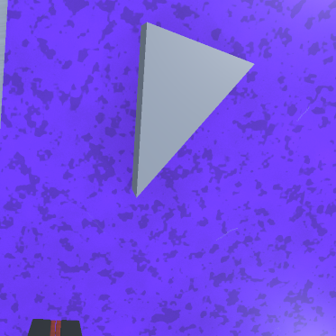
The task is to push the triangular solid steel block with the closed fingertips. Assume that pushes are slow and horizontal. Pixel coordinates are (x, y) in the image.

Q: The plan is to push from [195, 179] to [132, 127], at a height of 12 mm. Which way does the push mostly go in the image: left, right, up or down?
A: left

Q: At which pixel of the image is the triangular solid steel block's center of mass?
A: [174, 96]

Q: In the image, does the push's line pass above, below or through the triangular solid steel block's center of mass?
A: Below it

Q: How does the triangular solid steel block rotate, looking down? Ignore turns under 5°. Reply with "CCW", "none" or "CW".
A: CW
